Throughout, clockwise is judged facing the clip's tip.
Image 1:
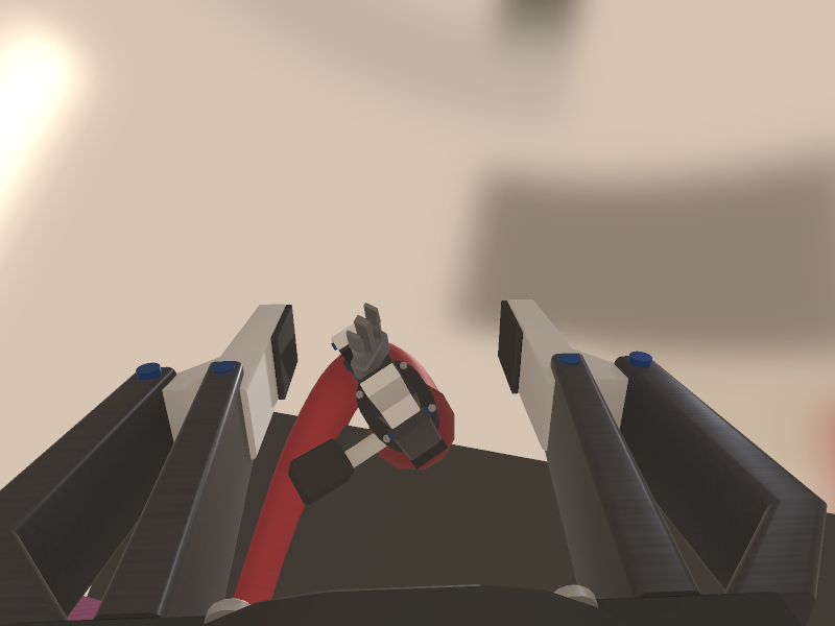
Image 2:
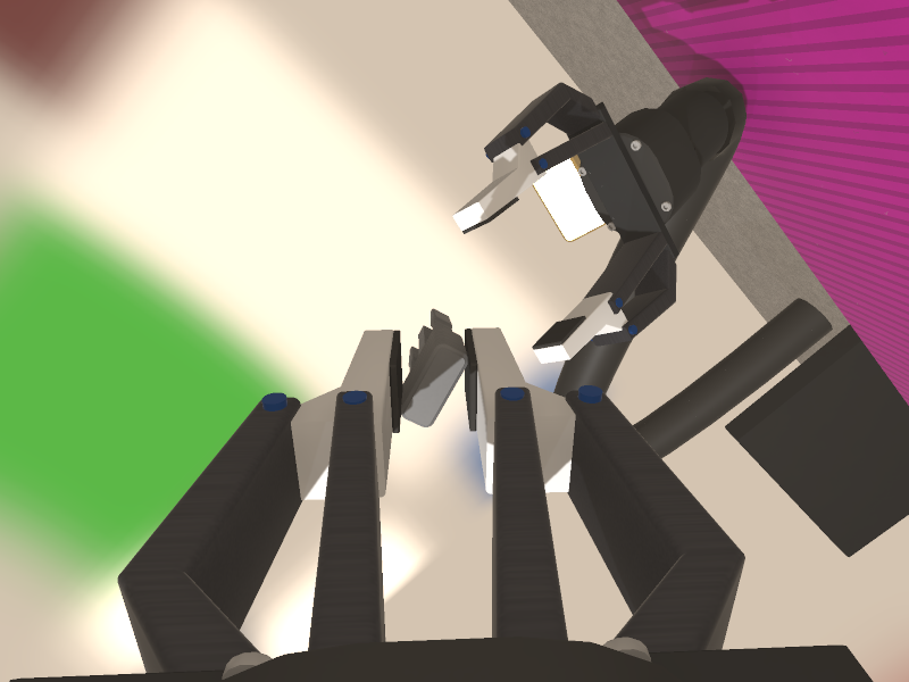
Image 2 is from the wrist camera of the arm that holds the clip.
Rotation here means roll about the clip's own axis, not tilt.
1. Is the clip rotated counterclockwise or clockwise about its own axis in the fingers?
Counterclockwise
